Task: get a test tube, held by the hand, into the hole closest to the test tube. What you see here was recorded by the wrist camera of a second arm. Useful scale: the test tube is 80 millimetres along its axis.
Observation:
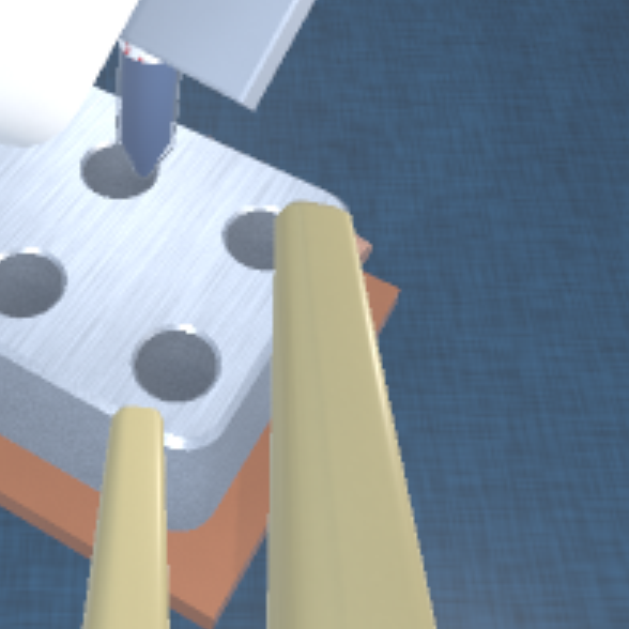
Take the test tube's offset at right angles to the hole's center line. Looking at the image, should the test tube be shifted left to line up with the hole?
Yes
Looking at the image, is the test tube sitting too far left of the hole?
No
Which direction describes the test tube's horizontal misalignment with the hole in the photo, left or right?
Right
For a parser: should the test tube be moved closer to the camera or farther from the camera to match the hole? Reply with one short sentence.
It should be moved farther from the camera.
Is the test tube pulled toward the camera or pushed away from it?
pulled
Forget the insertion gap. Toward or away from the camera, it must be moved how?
Away from the camera
